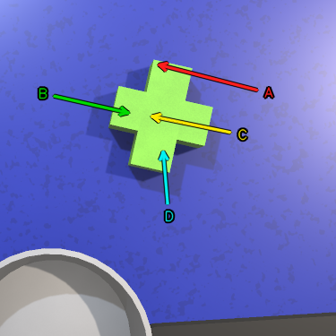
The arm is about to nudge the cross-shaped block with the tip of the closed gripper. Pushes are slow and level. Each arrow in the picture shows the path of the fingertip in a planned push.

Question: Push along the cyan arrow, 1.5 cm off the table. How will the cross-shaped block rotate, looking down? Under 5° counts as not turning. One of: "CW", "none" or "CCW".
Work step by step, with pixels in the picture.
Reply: The push goes from (167, 203) to (163, 152).
In the picture, it goes mostly up.
The center of mass is at (159, 117).
The push's line passes through the center of mass.
Pushing up, through the center of mass, slides it with almost no turn.
Answer: none
